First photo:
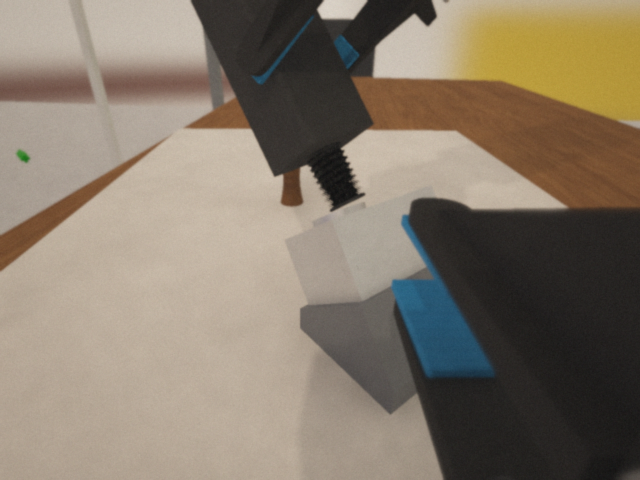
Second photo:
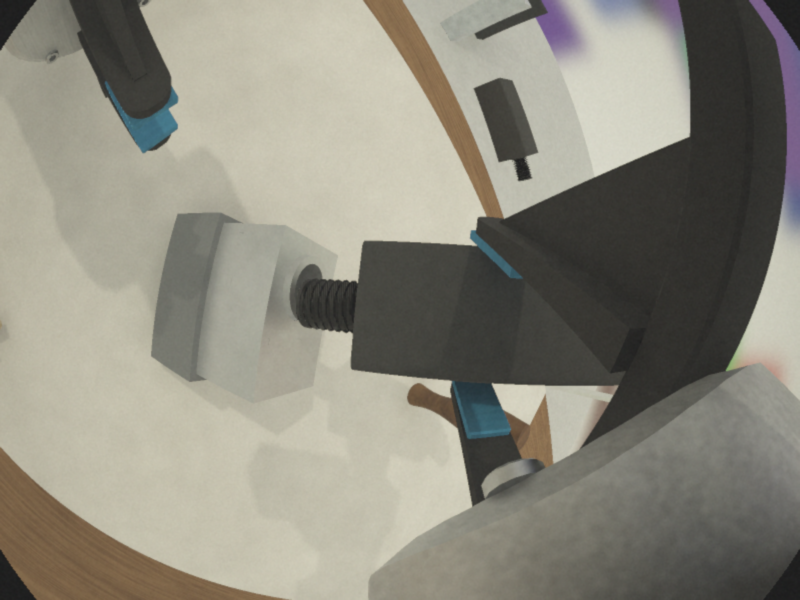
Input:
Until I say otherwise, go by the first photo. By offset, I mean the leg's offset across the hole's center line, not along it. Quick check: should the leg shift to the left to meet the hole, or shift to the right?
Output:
It should shift to the left.
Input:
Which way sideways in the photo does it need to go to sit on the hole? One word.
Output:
left
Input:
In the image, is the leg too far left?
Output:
No
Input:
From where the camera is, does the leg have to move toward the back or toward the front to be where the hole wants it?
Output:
front
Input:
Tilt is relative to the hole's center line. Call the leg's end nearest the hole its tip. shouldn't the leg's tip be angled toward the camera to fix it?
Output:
yes
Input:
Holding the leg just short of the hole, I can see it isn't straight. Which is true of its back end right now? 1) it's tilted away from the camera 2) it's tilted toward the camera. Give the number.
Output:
2
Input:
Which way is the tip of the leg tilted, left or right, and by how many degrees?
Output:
Right, 6 degrees
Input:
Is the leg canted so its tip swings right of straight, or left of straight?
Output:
Right
